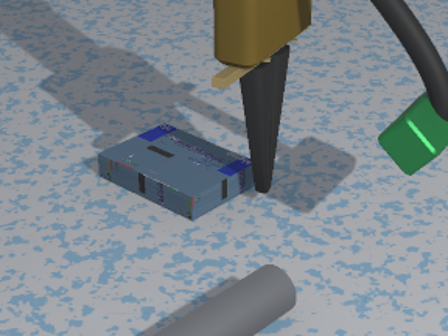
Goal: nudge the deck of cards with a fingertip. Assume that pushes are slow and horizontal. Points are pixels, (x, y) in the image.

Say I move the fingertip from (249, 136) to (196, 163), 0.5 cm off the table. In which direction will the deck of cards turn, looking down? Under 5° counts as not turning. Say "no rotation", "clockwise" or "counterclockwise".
no rotation
